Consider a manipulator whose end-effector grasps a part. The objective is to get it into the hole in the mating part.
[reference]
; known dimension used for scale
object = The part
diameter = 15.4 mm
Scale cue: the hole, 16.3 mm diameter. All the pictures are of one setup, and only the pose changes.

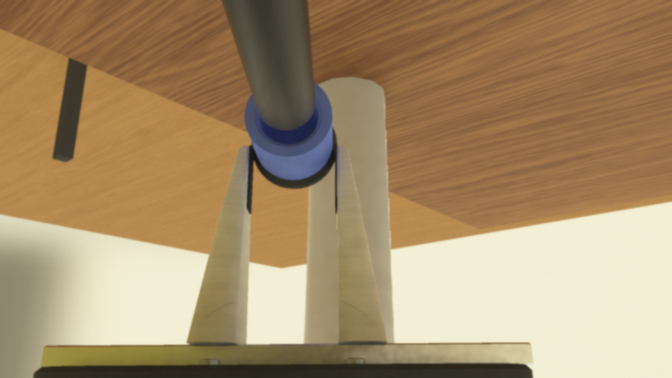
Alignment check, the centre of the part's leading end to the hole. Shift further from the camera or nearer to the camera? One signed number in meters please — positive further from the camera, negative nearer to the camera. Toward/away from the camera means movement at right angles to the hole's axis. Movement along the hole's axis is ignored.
0.0000

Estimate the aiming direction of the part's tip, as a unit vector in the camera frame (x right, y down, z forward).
[0.00, 0.27, 0.96]

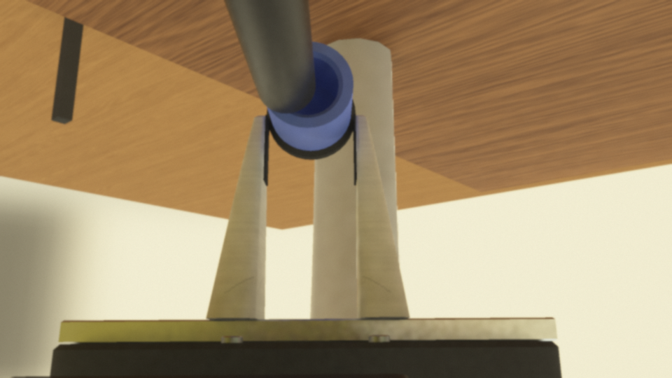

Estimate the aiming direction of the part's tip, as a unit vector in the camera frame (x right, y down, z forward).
[0.00, 0.19, 0.98]
